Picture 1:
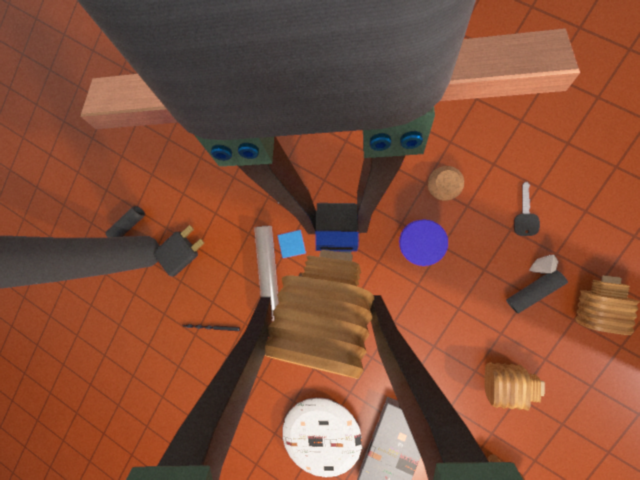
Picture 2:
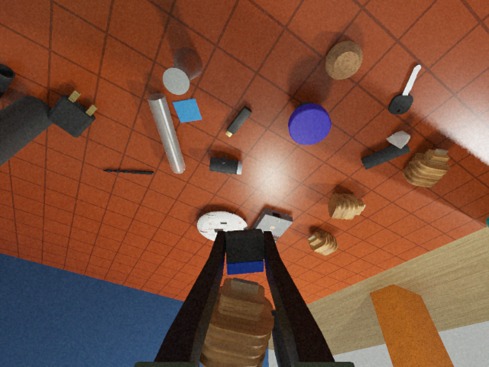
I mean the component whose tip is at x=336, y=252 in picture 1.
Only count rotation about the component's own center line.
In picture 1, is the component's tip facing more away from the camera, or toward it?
Away
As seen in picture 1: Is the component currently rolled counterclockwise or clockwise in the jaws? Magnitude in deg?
11.8° counterclockwise
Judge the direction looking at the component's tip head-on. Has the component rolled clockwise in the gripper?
Yes
